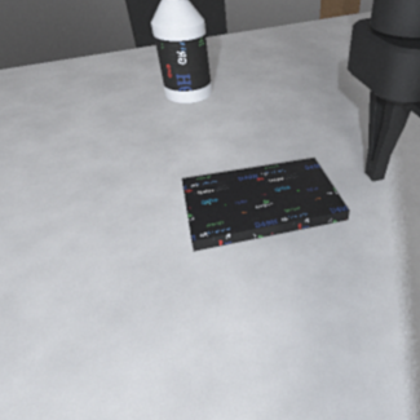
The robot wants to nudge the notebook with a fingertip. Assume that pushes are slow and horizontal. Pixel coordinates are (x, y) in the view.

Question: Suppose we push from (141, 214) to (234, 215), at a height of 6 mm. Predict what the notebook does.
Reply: It slides, and turns counterclockwise by about 10° (seen from above).
